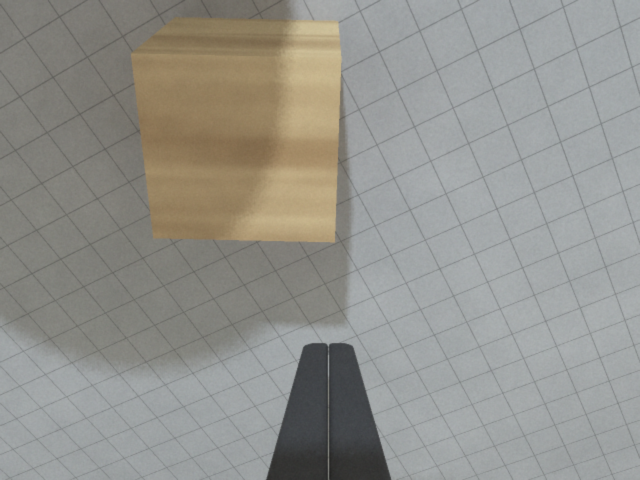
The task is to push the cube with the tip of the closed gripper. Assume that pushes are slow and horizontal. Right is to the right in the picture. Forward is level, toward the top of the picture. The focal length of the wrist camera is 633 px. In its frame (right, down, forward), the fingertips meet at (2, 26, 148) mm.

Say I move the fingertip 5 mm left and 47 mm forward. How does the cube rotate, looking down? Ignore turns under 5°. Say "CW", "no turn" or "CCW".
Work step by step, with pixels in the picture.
The push goes from (328, 350) to (306, 163).
In the picture, it goes mostly up.
The center of mass is at (250, 123). Projected to the push's height, it's at (248, 131).
The push's line passes right of the center of mass.
Pushing up, right of the center of mass, turns it counterclockwise.
Answer: CCW

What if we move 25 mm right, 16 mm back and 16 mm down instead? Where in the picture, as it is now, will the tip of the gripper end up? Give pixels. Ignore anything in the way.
(420, 359)
